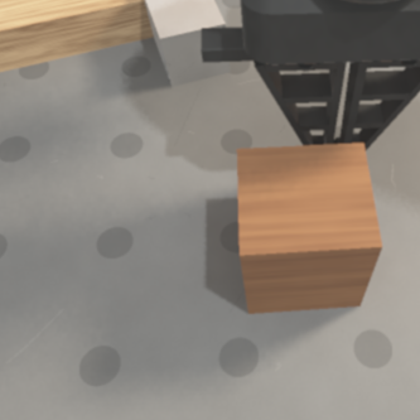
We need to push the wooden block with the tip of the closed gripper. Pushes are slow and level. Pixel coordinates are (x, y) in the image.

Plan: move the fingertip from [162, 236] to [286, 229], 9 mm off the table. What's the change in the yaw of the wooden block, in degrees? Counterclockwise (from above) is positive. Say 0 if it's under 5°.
-38

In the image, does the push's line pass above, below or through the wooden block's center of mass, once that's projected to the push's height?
Above it

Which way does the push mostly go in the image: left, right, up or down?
right
